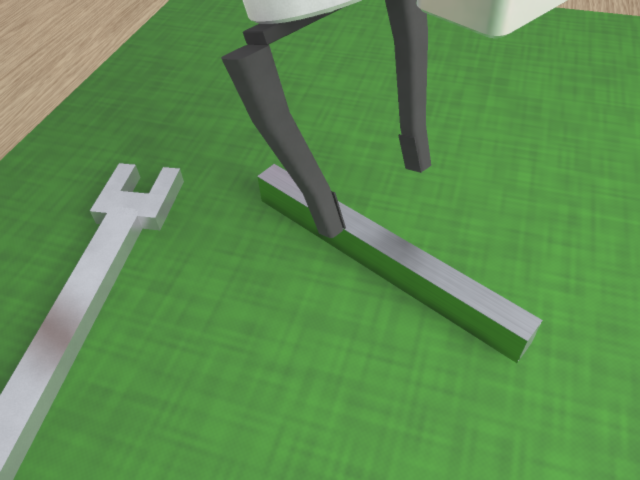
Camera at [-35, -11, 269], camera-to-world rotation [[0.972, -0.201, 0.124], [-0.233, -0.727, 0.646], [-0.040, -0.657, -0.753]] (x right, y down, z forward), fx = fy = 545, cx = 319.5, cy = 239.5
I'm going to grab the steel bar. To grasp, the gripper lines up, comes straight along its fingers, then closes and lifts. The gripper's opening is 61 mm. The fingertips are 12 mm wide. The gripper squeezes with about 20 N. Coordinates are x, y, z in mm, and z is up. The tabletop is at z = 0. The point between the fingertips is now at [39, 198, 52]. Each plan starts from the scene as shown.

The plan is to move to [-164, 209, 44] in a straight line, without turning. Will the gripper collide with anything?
No.

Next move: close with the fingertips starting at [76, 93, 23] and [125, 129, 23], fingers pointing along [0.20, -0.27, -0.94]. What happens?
It swings in the fingers, since they grip too far from its center of mass.

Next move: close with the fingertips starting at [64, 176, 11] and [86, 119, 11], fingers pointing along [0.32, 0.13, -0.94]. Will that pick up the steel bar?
No
